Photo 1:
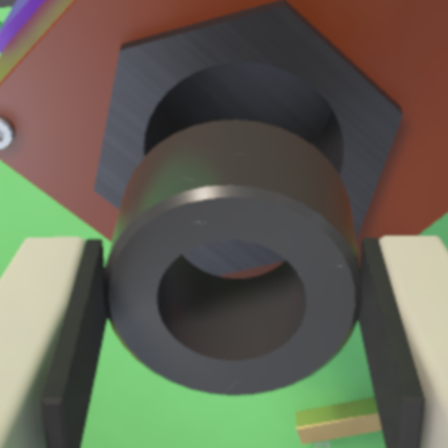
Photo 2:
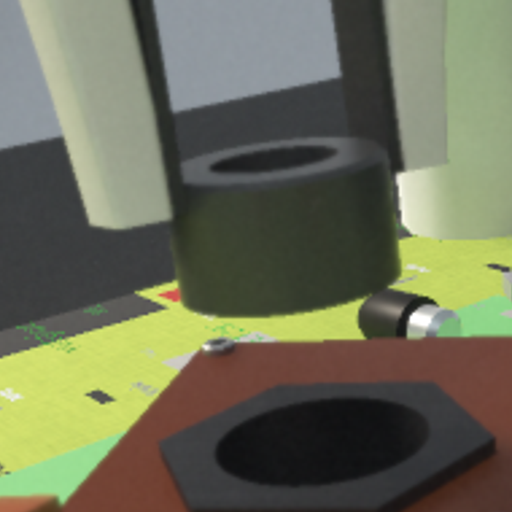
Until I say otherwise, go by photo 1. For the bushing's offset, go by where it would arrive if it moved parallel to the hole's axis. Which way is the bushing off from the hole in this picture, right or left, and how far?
Left, 1 mm
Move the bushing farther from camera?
Yes
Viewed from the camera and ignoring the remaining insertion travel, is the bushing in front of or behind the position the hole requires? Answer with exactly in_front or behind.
in_front
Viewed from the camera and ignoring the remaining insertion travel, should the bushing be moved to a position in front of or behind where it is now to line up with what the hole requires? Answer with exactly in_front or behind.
behind
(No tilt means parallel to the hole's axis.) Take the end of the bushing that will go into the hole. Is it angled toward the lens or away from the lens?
Away from the lens
